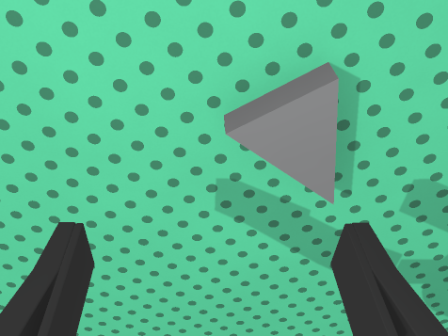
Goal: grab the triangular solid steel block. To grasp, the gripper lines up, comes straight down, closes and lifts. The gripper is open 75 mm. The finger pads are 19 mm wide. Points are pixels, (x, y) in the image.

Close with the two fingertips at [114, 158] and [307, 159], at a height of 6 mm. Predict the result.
A finger hits the triangular solid steel block on the way in.
